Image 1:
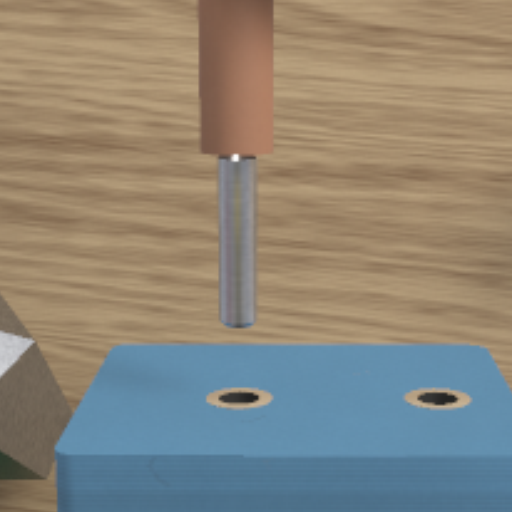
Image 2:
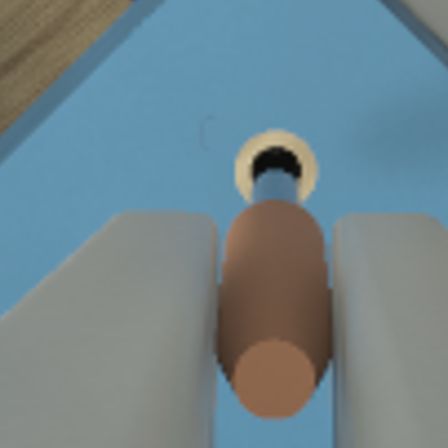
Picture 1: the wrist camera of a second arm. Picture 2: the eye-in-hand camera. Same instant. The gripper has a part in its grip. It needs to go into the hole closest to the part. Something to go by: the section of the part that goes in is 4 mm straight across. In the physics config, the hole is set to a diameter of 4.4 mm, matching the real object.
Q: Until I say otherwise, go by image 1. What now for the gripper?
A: It's lined up and straight, so push it straight in.
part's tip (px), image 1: x=238, y=324
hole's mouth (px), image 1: x=239, y=398
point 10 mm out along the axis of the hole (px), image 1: x=238, y=306
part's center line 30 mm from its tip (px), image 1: x=235, y=30
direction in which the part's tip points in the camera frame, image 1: [0.00, 0.98, 0.22]
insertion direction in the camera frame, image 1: [0.00, 0.98, 0.22]
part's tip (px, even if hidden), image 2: x=275, y=193
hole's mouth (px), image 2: x=275, y=171
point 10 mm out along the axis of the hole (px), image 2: x=275, y=198
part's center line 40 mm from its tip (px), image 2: x=274, y=339
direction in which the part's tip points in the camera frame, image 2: [-0.01, -0.05, 1.00]
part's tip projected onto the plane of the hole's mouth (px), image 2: x=275, y=171
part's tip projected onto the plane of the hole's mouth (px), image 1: x=239, y=398

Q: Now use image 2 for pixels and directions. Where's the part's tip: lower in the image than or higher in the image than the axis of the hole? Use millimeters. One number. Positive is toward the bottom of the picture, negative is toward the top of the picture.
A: 0
